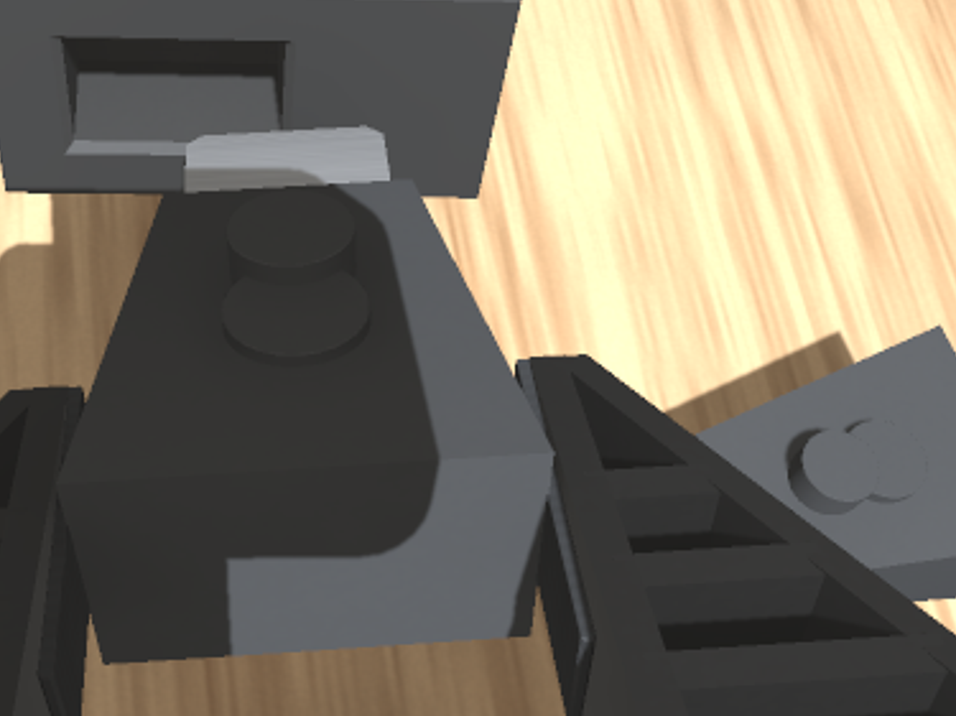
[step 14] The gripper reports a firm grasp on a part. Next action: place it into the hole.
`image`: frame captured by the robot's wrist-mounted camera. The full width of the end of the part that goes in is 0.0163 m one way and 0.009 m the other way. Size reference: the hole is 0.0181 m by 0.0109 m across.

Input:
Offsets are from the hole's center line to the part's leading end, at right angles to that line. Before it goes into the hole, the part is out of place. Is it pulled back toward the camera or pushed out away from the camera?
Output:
Pushed out

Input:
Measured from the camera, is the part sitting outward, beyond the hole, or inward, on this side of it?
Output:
Outward

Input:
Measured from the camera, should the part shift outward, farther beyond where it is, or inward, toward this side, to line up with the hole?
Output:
Inward

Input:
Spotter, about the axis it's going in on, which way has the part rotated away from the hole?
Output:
Counterclockwise

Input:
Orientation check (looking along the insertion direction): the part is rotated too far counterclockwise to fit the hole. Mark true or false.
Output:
True

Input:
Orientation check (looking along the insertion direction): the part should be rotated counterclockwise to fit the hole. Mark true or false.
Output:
False

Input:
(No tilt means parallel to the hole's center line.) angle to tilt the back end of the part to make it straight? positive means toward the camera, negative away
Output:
-12°

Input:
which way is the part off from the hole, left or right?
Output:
right

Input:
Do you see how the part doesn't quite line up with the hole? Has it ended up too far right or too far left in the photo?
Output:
It's ended up too far right.

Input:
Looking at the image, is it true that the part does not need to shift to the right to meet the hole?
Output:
Yes
